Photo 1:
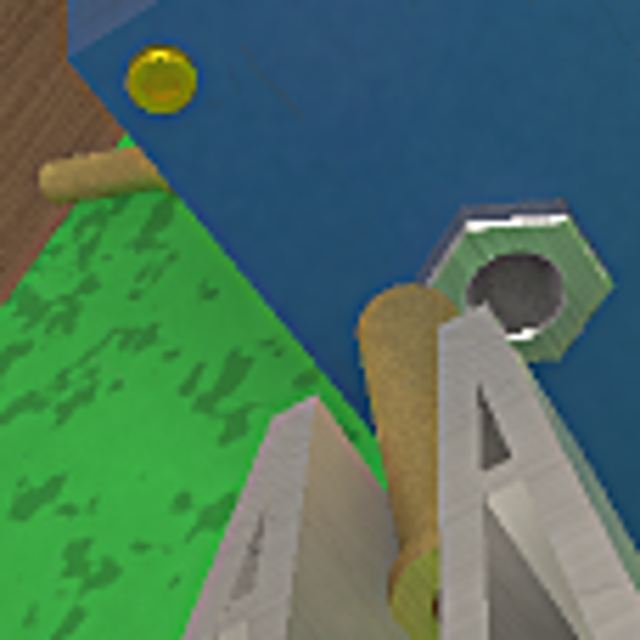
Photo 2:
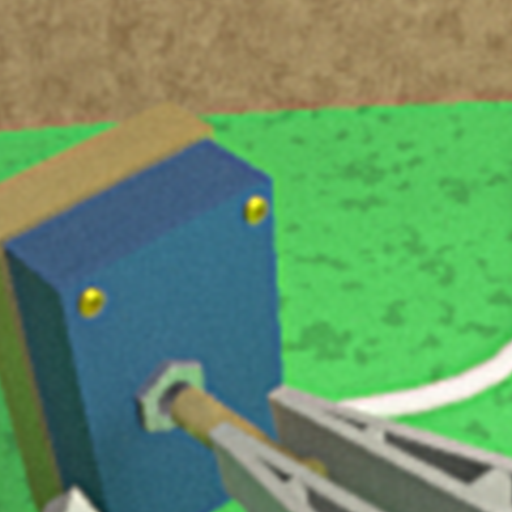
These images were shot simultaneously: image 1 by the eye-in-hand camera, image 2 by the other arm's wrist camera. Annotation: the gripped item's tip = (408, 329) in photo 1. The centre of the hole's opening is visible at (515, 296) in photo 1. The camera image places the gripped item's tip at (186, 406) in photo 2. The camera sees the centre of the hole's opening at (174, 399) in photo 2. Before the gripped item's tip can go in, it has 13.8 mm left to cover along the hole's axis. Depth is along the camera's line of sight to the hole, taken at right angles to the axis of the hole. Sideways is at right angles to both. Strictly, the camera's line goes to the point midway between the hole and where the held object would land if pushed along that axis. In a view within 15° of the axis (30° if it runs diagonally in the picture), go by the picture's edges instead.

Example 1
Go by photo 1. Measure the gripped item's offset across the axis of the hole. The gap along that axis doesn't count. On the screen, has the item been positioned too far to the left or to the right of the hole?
It has been positioned too far to the left.

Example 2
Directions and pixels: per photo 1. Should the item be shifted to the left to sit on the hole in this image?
No

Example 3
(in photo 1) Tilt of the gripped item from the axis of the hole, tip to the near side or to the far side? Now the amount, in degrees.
4 degrees to the far side

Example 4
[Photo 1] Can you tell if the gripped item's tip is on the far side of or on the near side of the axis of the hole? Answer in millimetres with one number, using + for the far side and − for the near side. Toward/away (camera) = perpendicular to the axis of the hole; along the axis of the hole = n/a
-10

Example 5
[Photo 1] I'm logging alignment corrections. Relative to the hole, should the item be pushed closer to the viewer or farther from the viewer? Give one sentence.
It should be pushed farther from the viewer.

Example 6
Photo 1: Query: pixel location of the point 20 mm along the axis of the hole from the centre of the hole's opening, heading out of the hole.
(556, 437)

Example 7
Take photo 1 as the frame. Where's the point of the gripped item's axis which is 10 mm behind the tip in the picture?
(425, 398)

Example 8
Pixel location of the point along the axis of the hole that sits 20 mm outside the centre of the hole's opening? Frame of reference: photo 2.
(235, 449)

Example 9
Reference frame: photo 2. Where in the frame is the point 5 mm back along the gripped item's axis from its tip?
(203, 418)

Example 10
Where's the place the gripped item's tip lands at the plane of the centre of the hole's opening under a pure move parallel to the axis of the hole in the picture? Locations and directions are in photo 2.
(145, 371)

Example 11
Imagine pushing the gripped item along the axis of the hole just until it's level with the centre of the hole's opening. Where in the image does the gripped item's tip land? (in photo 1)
(389, 235)
